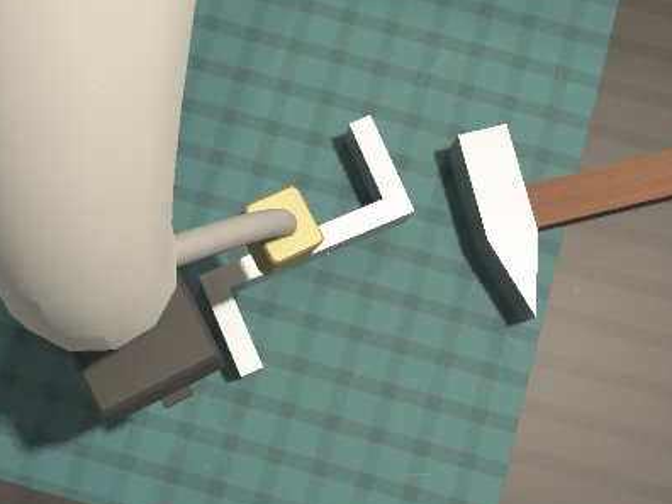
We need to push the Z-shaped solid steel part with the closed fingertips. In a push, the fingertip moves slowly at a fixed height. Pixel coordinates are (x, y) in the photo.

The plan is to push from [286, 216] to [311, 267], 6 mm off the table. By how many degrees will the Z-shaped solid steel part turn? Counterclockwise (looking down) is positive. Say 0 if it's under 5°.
0
